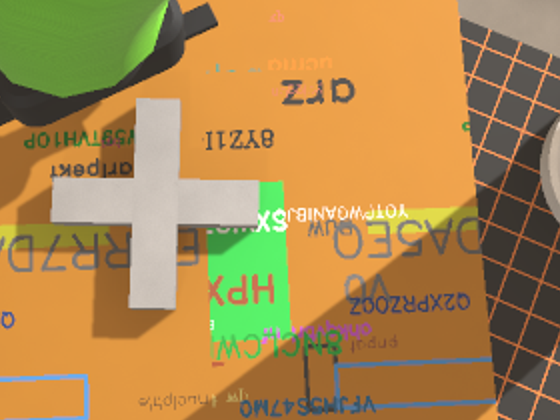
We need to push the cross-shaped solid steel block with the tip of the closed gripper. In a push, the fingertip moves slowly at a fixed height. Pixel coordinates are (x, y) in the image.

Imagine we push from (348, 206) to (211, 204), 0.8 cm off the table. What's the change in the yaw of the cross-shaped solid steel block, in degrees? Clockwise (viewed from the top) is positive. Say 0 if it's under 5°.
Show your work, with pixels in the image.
In the image, it goes mostly left.
The center of mass is at (155, 203).
The push's line passes through the center of mass.
Pushing left, through the center of mass, slides it with almost no turn.
Answer: 0
